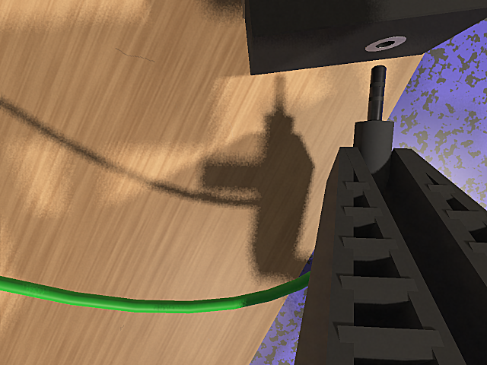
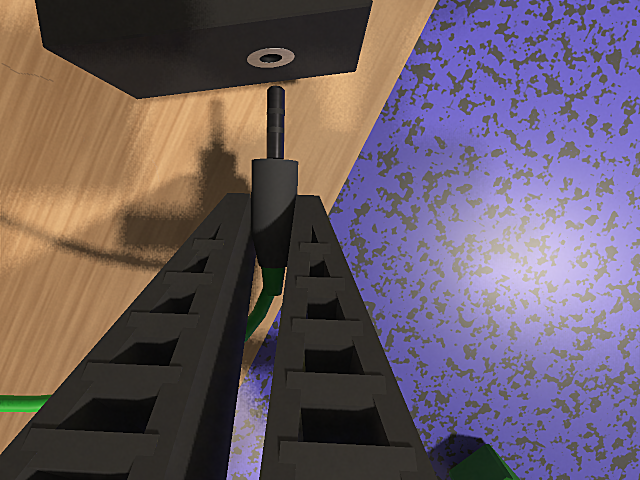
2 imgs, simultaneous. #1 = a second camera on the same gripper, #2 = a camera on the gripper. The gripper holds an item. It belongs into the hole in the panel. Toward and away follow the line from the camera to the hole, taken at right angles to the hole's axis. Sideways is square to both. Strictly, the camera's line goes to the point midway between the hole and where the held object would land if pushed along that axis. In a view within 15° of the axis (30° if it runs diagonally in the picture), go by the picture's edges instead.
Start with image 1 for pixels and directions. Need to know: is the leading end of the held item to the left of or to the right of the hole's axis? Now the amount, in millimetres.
1.6 mm left
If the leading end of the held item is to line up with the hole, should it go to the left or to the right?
right
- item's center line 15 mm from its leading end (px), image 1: (373, 126)
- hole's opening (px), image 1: (385, 44)
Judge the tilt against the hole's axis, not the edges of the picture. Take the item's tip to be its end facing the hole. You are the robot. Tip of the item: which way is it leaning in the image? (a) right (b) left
a
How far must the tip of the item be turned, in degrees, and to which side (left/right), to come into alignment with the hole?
7 degrees, left
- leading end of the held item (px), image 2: (276, 87)
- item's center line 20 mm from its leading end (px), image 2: (274, 191)
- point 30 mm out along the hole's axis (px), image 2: (289, 221)
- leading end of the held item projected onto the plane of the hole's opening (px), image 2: (273, 65)
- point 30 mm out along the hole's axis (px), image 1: (391, 168)
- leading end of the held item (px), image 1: (379, 66)
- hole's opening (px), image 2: (270, 58)
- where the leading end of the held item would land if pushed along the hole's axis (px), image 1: (378, 49)
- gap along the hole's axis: 4.1 mm
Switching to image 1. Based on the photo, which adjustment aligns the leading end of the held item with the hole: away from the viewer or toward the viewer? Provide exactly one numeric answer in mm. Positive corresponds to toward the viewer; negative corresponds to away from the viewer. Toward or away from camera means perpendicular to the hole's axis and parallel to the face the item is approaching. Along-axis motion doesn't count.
3.3
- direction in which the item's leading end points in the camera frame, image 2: [0.03, -0.99, -0.12]
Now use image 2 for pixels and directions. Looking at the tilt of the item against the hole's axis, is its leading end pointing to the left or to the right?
right
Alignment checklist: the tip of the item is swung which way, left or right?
right
